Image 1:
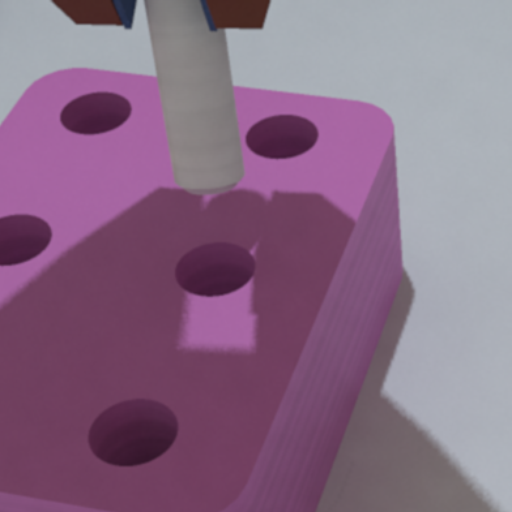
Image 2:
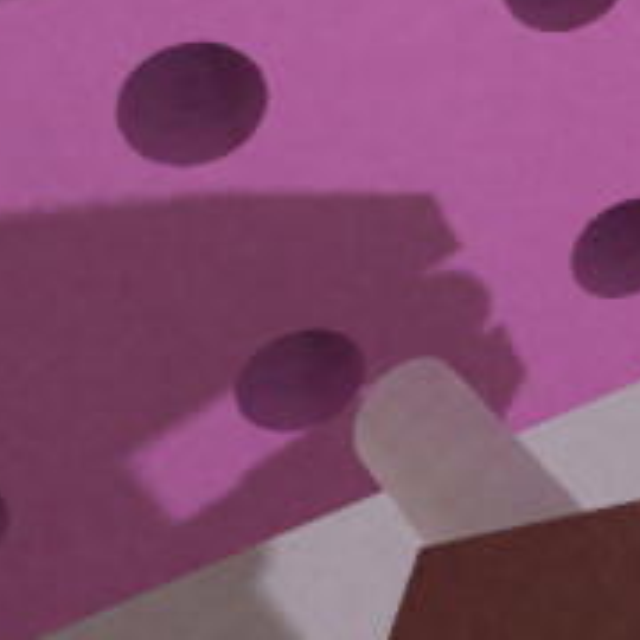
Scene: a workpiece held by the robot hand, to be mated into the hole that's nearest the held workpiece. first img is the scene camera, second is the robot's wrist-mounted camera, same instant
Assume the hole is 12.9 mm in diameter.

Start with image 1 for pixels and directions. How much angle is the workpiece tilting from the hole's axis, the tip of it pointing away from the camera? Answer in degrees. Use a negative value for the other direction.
-18
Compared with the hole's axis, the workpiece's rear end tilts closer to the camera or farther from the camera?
Farther
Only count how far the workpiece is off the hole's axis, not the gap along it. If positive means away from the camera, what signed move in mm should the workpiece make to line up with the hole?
-9 mm
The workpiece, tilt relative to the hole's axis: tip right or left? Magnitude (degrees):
Left, 3°
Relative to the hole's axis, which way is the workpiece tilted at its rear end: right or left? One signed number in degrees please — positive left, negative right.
-3
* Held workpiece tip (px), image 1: [211, 185]
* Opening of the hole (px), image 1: [215, 269]
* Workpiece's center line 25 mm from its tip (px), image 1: [186, 21]
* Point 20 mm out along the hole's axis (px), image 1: [193, 166]
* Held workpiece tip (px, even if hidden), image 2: [400, 405]
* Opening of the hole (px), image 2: [301, 381]
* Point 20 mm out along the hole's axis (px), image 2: [335, 556]
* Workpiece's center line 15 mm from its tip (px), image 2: [482, 502]
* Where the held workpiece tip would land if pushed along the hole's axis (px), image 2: [380, 332]
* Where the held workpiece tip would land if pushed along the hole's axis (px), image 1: [220, 232]
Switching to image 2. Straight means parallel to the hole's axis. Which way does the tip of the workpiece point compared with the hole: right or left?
Left
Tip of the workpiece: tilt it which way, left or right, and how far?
17° to the right
